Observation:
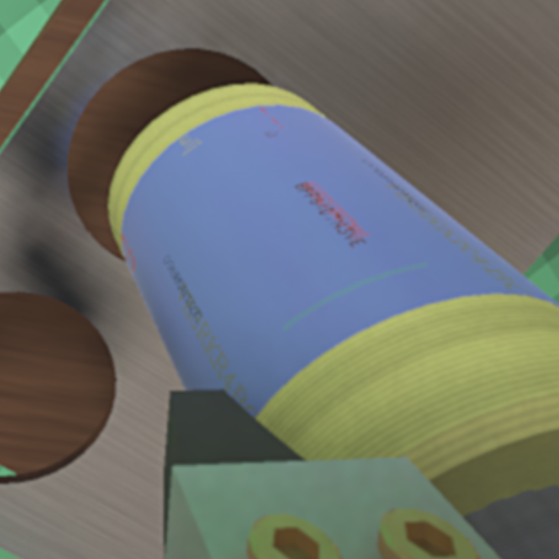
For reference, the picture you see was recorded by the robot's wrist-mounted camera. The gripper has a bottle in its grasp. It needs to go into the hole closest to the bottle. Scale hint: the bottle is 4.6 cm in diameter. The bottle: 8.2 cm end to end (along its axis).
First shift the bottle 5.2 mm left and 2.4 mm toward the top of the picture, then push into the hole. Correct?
No. Tilt the bottle's back end 5° left and 16° toward the top of the picture, pivoting on its leading end. Then make that move, and slide it straight in.
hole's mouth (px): (182, 164)
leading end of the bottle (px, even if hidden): (217, 184)
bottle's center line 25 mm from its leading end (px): (281, 267)
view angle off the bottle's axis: 43°
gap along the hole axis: 6.1 mm
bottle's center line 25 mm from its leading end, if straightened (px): (276, 232)
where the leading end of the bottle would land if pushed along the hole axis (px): (206, 175)
